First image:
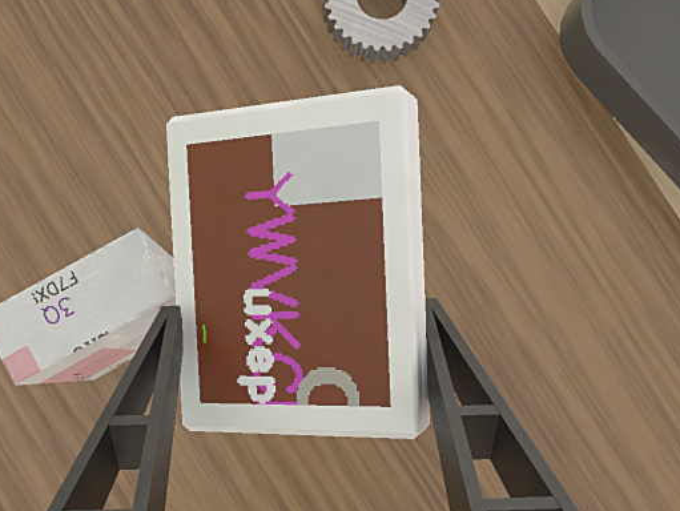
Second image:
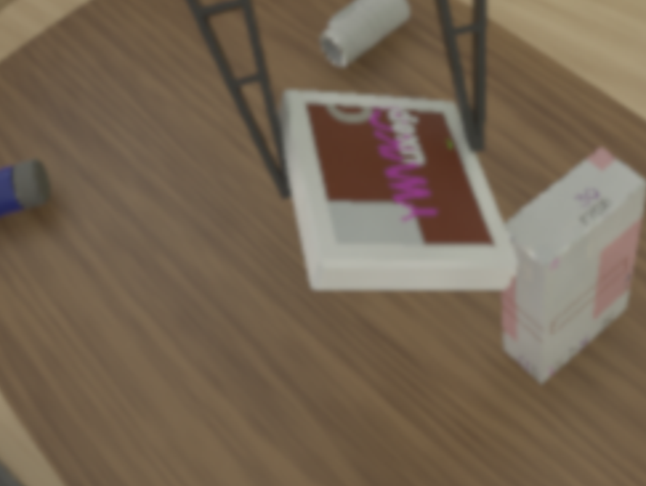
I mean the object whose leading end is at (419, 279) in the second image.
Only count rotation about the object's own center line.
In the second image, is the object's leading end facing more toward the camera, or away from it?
Toward

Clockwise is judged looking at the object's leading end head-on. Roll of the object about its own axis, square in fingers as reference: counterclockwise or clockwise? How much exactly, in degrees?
Clockwise, 23°

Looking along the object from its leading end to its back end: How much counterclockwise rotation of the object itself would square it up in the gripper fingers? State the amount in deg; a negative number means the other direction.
+23

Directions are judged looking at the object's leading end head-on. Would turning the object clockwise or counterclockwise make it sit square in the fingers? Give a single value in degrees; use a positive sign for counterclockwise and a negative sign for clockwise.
+23

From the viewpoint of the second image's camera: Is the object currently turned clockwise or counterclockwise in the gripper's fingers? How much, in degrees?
Clockwise, 23°
